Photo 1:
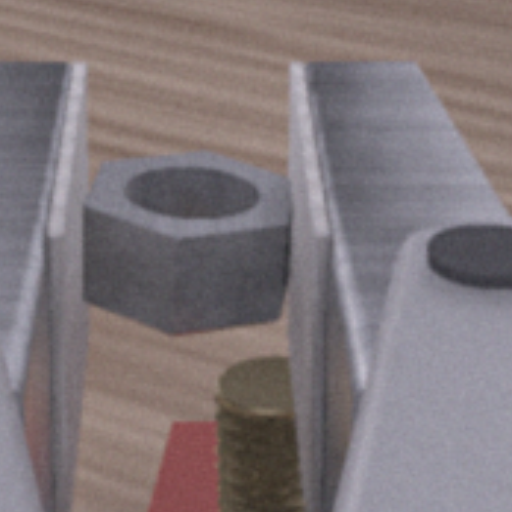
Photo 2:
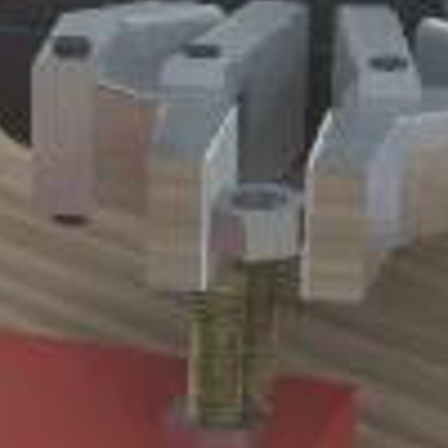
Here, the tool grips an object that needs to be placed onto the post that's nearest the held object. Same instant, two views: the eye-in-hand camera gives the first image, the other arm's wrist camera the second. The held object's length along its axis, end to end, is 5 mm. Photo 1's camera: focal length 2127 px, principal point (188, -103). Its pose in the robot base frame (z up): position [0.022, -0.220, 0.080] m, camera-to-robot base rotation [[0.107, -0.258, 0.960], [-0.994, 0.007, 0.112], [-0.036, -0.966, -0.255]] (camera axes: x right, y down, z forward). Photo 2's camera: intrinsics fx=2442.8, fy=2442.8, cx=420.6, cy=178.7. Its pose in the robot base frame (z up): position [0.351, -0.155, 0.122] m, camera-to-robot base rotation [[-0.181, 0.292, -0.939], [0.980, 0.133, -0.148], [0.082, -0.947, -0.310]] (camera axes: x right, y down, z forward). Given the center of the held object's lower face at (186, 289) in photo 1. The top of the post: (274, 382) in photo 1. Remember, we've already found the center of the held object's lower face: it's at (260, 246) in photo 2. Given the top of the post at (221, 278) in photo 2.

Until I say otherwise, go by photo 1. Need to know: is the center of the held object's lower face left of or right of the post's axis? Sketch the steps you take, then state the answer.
Leading end at (186, 289), post at (274, 382)
Gap along the axis ≈ 4.4 mm
Pushed straight on, it lands at (190, 372)
Its miss has a component of 83.8 px left
Scale that way ≈ 20.57 px/mm
Offset = 83.8 / 20.57 = 4.1 mm
=> left
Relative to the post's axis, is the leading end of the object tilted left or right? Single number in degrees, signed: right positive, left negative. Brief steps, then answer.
Leading end at (186, 289)
10 mm back along its center line: (197, 96)
If it were straight, that would be at (179, 96)
The difference has a component of 18.2 px right
At about 21.19 px/mm, that's 18.2 / 21.19 = 0.9 mm
Its tail end leans asin(0.9 / 10) = 5° that way, so its leading end points left
=> -5
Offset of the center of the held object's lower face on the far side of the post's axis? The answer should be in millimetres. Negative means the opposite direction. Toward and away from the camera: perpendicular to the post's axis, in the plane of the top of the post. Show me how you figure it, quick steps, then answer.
Photo 1: leading end at (186, 289), post at (274, 382)
Photo 2: leading end at (260, 246), post at (221, 278)
Let g be the gap along the axis, d the offset away from photo 1's camera, and s the offset to the right in photo 1
s ≈ -4.1 mm
In photo 1 it looks 4.5 mm out along the axis: 0.88 g + 0.47 d + 0.01 s = 4.5
In photo 2 it looks 3.5 mm out along the axis: 0.94 g - 0.35 d + 0.05 s = 3.5
Solving: g = 4.4 mm, d = 1.3 mm
=> +1.3
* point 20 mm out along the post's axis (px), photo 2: (232, 96)
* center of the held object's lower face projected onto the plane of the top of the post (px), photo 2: (258, 286)
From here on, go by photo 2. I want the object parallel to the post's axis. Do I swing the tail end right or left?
right
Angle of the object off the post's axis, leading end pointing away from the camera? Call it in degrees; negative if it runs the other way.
0
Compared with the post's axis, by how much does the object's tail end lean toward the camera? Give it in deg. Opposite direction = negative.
0
